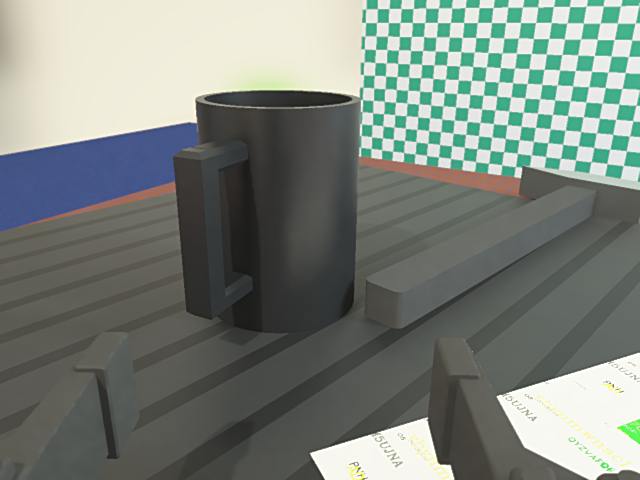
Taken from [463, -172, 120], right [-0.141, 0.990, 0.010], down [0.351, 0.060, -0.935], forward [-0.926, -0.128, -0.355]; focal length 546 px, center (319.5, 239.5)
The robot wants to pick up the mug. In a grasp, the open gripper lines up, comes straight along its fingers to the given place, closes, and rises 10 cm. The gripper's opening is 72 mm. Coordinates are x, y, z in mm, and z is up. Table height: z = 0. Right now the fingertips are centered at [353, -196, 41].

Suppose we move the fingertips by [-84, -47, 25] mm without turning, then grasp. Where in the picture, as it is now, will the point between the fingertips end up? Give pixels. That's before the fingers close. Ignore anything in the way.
[205, 182]

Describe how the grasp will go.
It's held firmly, and lifts cleanly.
